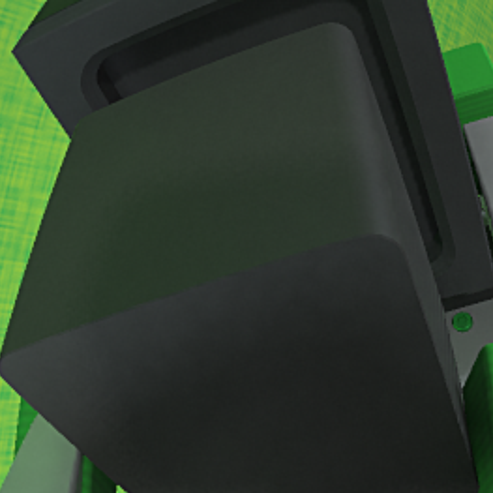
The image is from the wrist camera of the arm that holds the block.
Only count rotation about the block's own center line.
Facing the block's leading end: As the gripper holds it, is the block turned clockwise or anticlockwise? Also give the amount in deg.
clockwise, 20 degrees
